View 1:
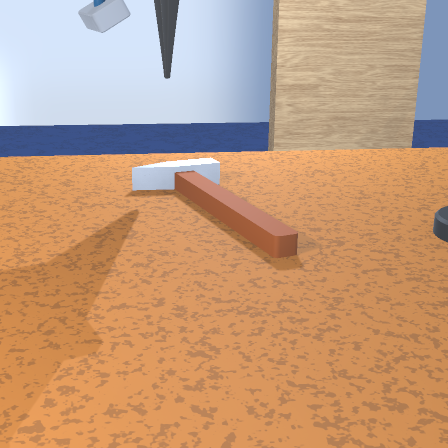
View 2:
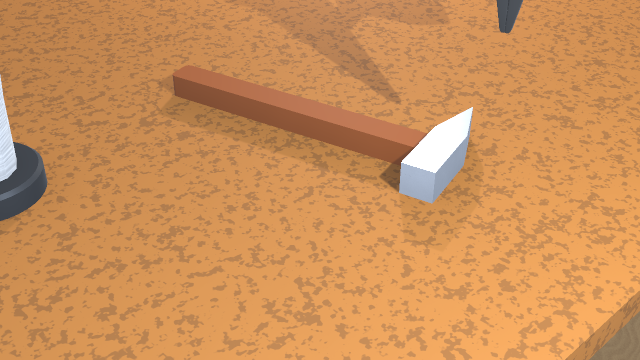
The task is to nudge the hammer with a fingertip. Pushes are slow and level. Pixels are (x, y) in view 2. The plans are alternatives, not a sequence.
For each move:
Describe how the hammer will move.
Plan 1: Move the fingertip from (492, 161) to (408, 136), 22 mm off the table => It slides along with almost no turn.
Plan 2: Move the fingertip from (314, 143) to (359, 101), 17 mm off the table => It slides, and turns clockwise by about 30° (seen from above).
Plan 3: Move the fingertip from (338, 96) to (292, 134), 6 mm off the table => It slides, and turns counterclockwise by about 20° (seen from above).
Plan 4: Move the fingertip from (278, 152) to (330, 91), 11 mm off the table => It slides, and turns clockwise by about 30° (seen from above).
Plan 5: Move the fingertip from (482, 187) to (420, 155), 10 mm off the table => It slides along with almost no turn.
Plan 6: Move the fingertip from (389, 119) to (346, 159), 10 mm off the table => It slides, and turns counterclockwise by about 40° (seen from above).
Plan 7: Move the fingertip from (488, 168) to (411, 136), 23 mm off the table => It slides along with almost no turn.
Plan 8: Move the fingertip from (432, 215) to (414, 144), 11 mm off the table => It slides along with almost no turn.
